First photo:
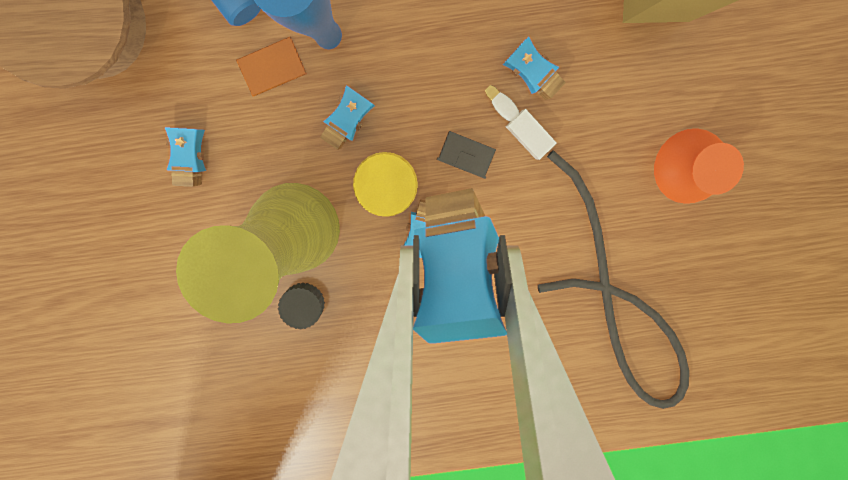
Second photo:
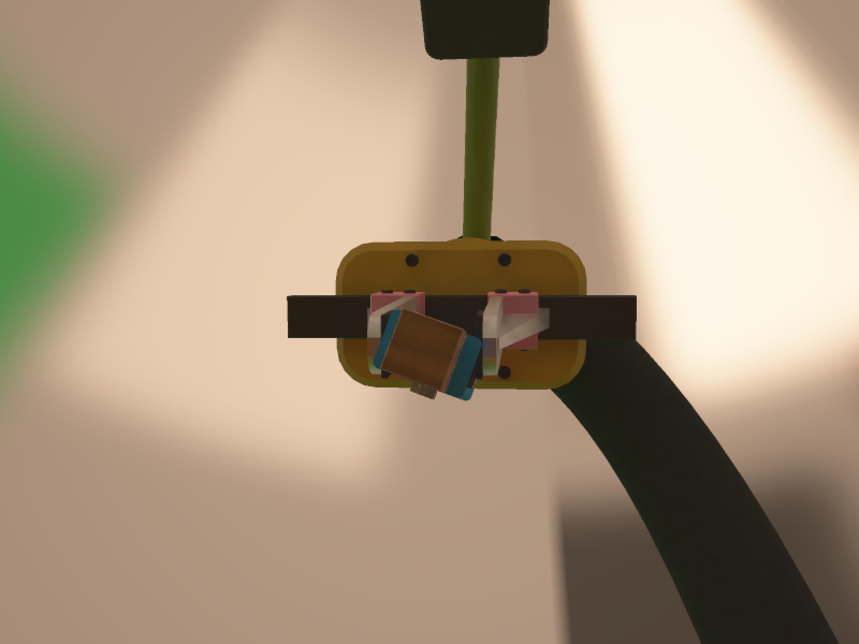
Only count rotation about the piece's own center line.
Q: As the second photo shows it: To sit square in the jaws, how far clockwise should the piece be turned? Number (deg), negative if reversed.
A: -20
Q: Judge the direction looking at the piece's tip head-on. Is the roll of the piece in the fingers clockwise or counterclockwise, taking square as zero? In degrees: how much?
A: clockwise, 20°
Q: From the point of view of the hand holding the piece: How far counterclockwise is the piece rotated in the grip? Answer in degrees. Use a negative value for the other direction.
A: 20
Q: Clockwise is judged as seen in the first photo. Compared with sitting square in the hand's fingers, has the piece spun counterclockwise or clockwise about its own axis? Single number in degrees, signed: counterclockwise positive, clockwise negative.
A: 20
